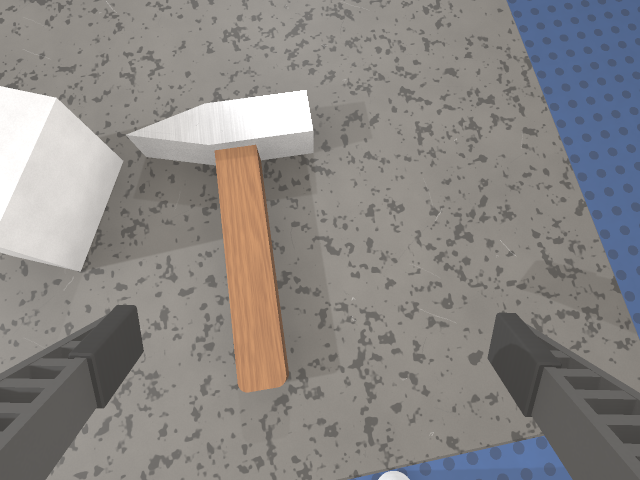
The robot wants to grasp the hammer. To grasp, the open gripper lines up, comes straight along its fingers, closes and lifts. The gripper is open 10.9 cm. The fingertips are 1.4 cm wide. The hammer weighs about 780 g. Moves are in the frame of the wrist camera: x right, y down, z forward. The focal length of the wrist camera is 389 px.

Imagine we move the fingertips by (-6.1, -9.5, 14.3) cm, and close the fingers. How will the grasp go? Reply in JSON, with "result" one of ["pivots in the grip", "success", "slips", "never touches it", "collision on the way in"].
{"result": "collision on the way in"}

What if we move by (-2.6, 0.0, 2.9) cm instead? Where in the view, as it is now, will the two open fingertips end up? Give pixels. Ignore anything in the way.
(108, 311) and (391, 317)

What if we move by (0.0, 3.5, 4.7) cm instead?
(191, 385) and (443, 390)
